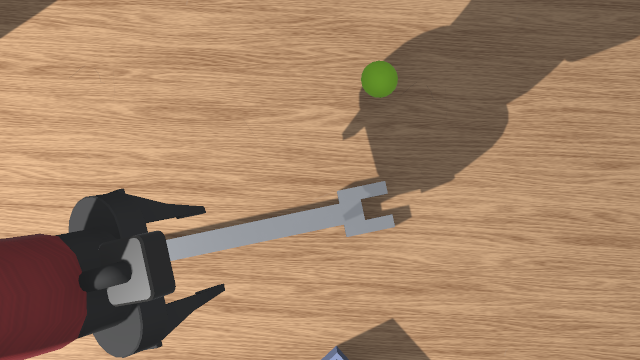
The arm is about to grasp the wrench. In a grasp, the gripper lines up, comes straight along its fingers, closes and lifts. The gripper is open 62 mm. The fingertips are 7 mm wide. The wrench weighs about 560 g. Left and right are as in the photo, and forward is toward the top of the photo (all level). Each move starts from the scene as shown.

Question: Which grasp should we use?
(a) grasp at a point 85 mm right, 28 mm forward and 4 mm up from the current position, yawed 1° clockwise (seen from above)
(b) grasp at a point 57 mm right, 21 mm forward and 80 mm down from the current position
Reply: (b)
